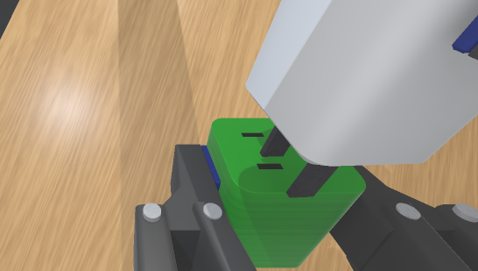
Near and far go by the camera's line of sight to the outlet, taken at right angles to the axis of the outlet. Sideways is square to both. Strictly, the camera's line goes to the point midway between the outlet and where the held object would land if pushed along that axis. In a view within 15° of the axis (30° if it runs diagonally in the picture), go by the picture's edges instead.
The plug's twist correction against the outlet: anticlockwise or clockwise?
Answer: The twist correction is clockwise.

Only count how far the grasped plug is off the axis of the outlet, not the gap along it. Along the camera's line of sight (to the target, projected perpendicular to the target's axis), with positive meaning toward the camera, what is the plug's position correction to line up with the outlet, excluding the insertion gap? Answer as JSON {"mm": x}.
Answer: {"mm": -8.3}

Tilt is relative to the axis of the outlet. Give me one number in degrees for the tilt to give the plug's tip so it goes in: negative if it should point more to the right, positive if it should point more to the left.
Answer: -4°

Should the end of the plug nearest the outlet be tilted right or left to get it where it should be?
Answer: right

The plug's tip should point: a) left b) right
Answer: b

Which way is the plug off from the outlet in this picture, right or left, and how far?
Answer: Right, 7.5 mm
